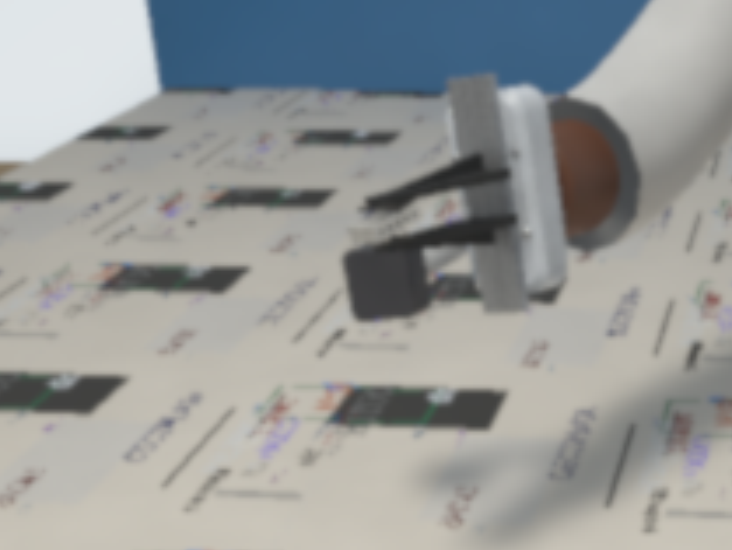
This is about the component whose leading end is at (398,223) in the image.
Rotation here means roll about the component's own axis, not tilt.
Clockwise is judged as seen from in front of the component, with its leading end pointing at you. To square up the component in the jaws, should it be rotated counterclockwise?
no
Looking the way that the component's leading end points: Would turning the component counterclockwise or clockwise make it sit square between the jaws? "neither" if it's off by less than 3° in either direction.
counterclockwise
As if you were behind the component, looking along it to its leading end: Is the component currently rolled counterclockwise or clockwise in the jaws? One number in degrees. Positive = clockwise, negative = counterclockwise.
15
